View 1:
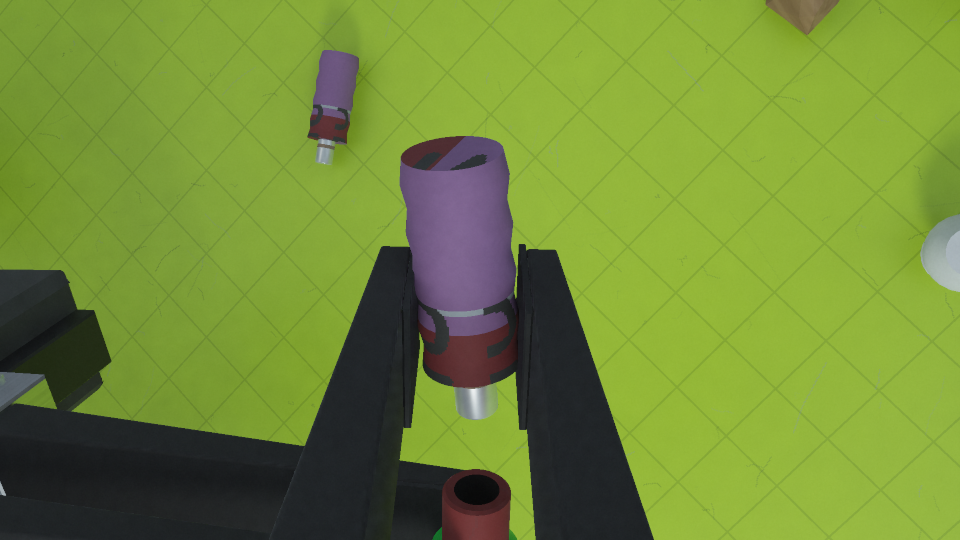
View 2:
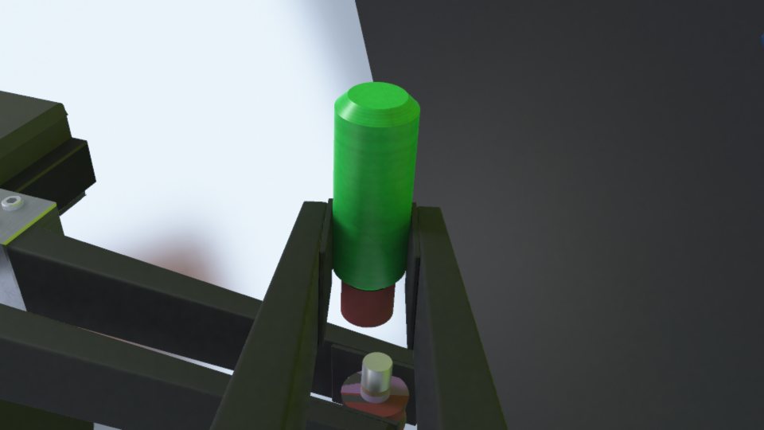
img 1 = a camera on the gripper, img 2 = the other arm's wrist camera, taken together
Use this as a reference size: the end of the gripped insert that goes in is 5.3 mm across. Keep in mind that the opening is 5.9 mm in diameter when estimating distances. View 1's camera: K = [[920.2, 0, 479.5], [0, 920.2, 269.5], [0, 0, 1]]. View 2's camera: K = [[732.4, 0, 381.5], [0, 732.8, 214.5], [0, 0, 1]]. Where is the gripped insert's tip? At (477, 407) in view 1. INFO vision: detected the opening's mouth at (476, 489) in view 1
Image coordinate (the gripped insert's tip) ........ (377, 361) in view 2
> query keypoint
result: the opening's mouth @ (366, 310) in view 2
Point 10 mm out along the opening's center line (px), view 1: (478, 426)
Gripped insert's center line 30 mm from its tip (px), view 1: (455, 185)
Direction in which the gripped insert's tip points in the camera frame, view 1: [0.08, 0.89, 0.44]
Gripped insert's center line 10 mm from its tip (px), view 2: (374, 404)
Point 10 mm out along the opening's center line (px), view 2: (364, 353)
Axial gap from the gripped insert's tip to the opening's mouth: 11.0 mm
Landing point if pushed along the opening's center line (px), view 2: (380, 315)
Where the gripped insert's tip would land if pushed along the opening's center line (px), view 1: (475, 476)
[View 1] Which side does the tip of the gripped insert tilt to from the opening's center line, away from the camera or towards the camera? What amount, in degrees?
Towards, 1 degree
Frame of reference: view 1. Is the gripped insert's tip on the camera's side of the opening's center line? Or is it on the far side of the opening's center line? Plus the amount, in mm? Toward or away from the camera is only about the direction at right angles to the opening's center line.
Far side, 2.5 mm
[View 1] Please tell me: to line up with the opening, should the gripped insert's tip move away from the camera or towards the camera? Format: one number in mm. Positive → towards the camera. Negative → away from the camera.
+2.5
